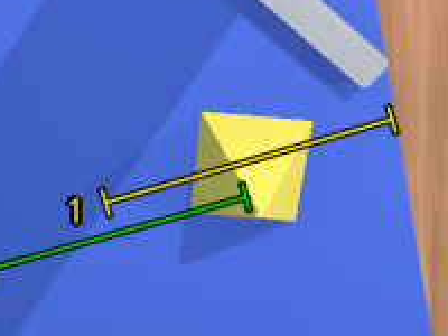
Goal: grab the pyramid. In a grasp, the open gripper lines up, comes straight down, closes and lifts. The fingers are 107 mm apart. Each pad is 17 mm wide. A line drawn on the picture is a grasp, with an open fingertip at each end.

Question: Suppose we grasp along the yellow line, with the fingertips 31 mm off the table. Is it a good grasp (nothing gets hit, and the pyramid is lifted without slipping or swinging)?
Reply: No
